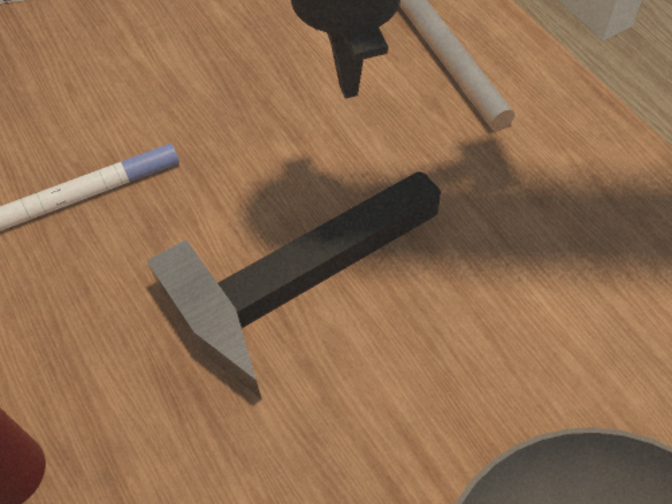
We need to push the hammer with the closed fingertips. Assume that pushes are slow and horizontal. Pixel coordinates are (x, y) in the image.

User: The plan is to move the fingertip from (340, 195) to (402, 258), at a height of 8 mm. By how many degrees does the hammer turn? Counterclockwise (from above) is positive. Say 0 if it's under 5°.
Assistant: -22
